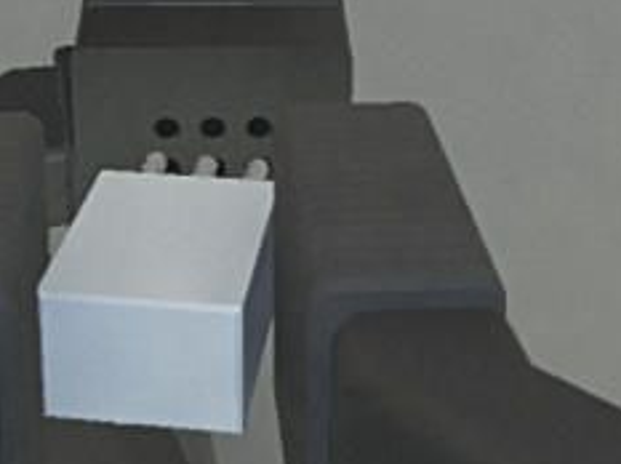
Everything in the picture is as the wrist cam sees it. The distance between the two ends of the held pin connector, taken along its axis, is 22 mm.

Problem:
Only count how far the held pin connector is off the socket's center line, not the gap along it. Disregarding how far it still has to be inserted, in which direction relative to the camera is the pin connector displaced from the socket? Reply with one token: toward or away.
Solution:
toward
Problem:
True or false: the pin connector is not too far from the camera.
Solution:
True
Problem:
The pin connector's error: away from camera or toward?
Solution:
Toward the camera.
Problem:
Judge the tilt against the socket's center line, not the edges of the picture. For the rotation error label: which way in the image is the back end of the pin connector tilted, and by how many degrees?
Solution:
Left, 9.3°
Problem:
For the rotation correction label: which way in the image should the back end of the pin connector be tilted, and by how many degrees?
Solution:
Right, 9.3°
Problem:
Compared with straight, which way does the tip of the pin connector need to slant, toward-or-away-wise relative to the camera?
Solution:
Toward the camera
